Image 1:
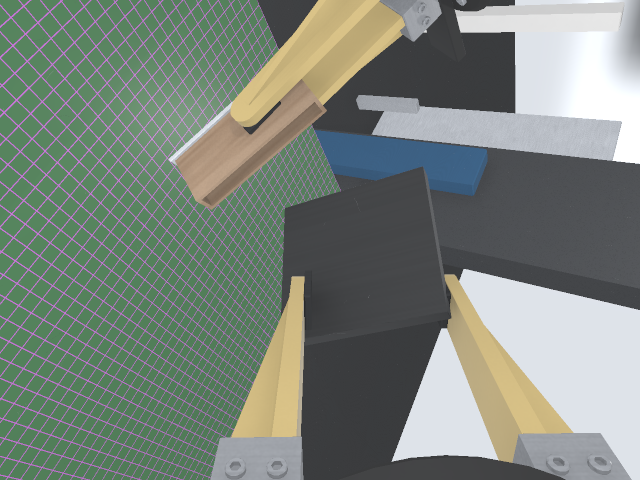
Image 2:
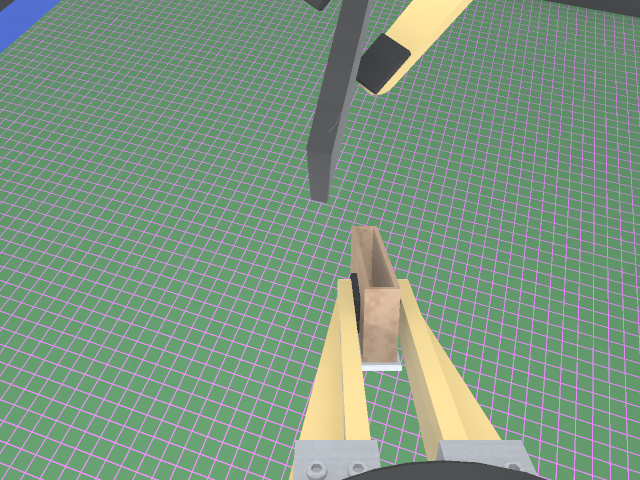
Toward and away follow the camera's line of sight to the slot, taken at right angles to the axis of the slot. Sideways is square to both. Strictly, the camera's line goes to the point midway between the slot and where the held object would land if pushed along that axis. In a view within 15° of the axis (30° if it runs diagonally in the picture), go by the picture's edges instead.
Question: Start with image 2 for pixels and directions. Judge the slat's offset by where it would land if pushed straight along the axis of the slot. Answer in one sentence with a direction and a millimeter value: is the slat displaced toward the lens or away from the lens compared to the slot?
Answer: It is displaced 20.5 mm toward the lens.

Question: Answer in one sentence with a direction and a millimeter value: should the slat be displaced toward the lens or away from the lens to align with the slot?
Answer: It should be displaced 20.5 mm away from the lens.

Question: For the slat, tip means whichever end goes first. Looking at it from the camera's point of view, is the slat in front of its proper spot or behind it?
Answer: front

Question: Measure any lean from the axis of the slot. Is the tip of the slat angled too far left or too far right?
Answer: Too far left

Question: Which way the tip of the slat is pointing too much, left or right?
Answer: It points too much to the left.

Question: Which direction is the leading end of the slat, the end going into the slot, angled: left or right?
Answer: left

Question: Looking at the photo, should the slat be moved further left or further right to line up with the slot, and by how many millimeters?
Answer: Further right, 17.5 mm

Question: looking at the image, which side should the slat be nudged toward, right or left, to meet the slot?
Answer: right

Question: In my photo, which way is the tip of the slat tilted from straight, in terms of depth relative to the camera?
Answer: Toward the camera

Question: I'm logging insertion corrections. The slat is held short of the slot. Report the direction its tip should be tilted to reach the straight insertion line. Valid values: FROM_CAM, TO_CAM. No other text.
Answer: FROM_CAM
